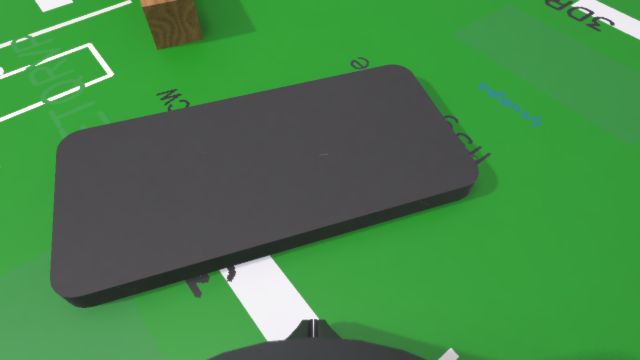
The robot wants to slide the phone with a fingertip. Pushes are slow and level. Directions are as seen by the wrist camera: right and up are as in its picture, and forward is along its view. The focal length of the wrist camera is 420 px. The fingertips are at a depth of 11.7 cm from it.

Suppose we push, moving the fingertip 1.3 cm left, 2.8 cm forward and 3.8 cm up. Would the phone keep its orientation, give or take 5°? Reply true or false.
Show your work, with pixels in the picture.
The push goes from (313, 331) to (277, 193).
In the picture, it goes mostly up.
The center of mass is at (266, 163).
The push's line passes through the center of mass.
Pushing up, through the center of mass, slides it with almost no turn.
Answer: true

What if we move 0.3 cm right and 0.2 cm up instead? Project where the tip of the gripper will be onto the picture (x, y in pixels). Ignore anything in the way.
(325, 325)

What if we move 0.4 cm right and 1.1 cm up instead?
(327, 293)

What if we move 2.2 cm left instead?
(234, 331)
